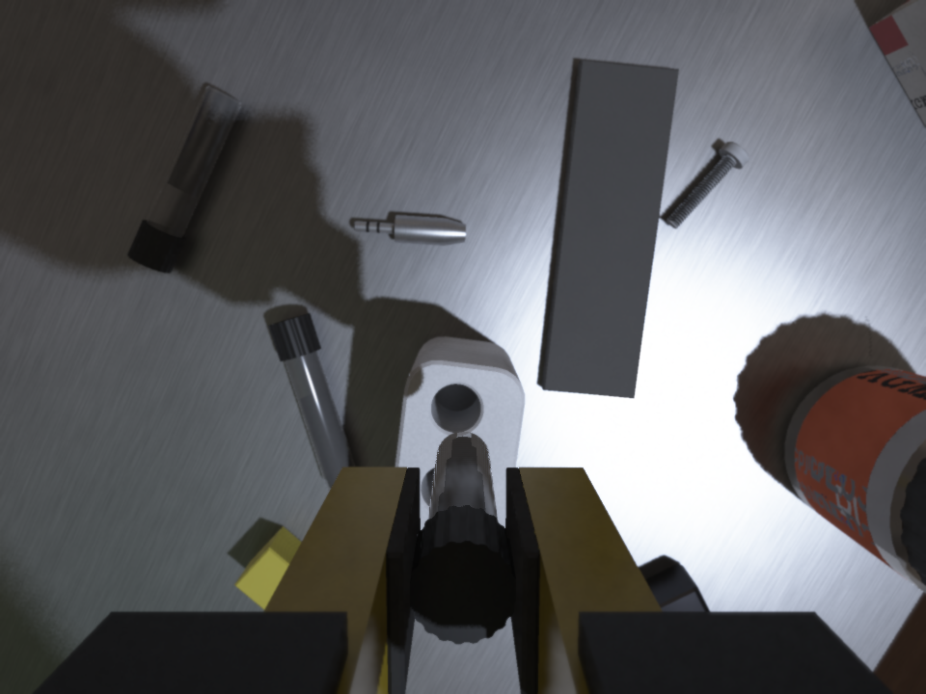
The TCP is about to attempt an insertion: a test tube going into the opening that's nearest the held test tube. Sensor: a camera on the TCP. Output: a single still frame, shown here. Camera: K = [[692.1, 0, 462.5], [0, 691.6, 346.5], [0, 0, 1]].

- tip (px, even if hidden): [462, 456]
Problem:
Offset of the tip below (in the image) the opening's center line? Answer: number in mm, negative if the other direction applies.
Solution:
1.4
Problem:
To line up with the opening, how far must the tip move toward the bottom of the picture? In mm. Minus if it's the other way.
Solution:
-1.4
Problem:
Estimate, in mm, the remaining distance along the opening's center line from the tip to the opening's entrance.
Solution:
Can't tell exactly from nearly end-on: about 24 to 44 mm. A side view would help.
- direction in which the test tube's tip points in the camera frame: [0.00, -0.14, 0.99]
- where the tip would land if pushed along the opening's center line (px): [462, 413]
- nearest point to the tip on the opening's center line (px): [454, 450]
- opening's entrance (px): [455, 409]
